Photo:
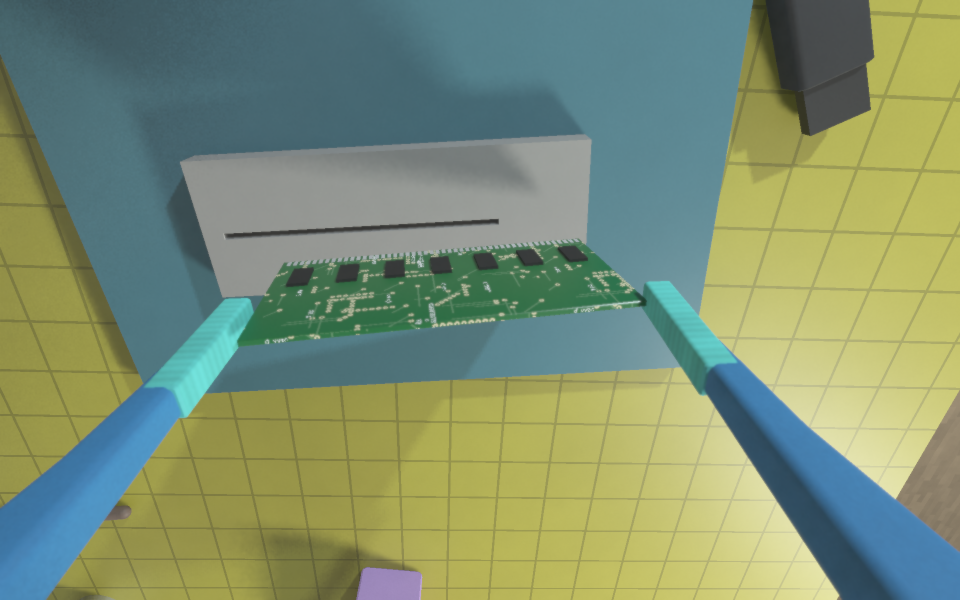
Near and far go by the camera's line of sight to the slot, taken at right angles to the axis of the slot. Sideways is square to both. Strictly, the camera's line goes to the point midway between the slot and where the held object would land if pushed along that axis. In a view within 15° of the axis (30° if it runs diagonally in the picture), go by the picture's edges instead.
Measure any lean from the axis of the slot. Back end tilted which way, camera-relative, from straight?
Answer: Toward the camera.
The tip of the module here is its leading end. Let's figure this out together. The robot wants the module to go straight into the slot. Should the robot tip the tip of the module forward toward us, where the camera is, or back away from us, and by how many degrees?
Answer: Forward toward us, 6 degrees.
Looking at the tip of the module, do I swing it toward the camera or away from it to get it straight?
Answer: Toward
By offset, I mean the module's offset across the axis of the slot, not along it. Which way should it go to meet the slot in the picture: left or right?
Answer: Left
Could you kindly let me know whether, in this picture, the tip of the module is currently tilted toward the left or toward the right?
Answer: The tip is tilted toward the left.
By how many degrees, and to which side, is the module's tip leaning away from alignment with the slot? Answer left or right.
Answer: 5 degrees, left
